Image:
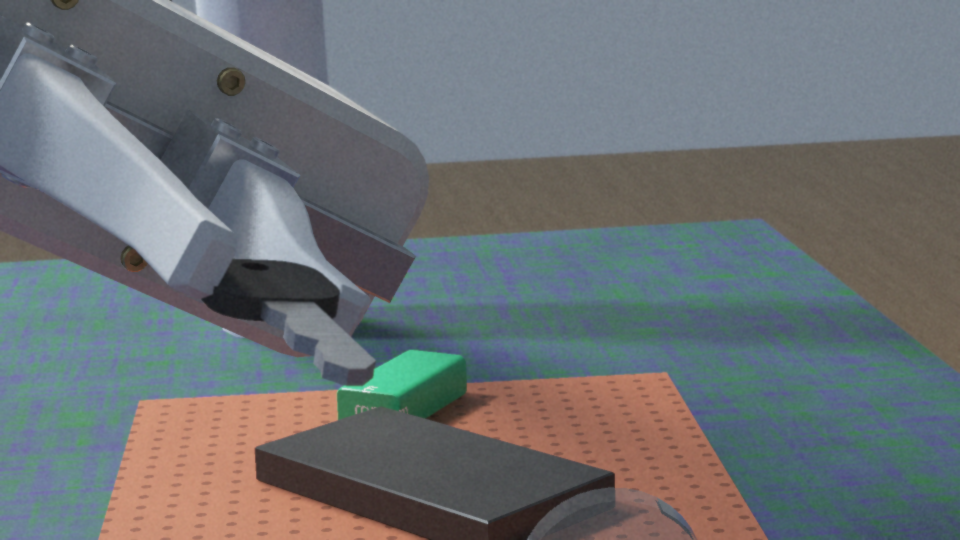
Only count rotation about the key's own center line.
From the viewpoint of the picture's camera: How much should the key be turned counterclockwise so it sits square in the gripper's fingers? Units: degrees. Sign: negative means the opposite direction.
-23
